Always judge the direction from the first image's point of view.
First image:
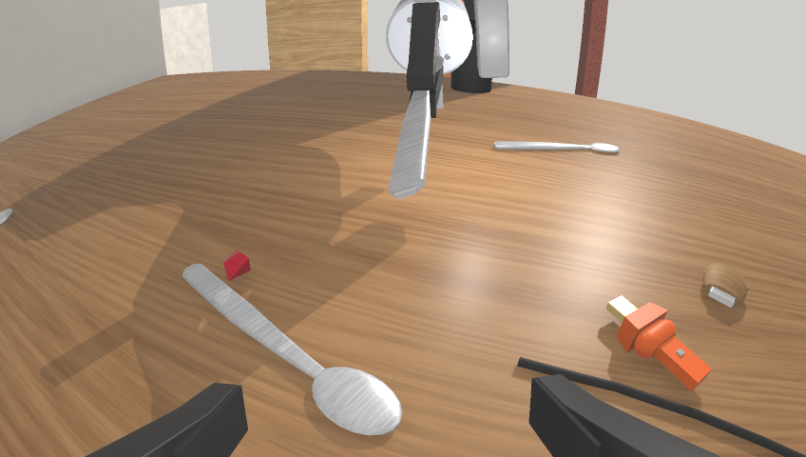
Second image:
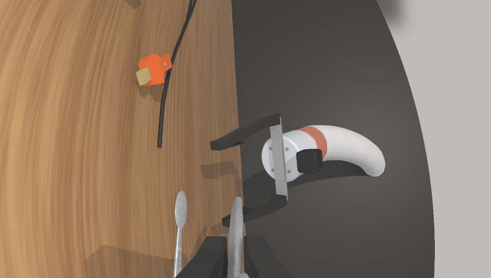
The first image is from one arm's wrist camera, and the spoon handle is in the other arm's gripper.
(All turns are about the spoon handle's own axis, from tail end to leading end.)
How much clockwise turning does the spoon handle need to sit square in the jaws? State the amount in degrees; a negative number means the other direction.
20
